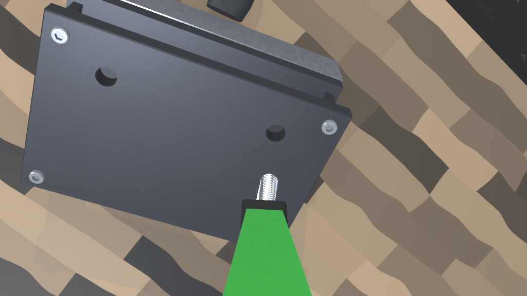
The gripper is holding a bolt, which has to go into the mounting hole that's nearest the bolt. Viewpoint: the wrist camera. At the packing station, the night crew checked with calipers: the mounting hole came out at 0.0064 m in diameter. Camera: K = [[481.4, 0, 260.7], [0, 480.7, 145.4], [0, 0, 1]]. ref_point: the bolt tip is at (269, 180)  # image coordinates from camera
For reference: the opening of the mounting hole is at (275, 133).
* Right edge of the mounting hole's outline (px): (285, 132)
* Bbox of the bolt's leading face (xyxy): [261, 173, 277, 188]
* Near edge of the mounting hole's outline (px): (275, 124)
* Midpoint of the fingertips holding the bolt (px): (261, 234)
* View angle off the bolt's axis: 27.1°
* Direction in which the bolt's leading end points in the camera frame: [0.10, -0.38, 0.92]
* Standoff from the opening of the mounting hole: 19.4 mm
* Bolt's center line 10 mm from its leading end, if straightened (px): (269, 203)
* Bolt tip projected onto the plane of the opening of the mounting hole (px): (268, 143)

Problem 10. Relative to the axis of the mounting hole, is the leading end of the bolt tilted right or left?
Right

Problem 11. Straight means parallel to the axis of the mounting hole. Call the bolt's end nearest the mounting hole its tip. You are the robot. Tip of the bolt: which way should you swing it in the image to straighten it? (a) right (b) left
b

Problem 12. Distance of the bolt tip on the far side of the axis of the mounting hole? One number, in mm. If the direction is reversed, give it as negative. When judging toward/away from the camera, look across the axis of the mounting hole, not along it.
3.9

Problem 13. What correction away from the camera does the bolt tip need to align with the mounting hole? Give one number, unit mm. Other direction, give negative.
-3.9

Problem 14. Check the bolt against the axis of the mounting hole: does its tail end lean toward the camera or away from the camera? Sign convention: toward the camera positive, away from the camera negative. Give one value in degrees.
10.9
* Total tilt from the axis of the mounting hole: 12.0°
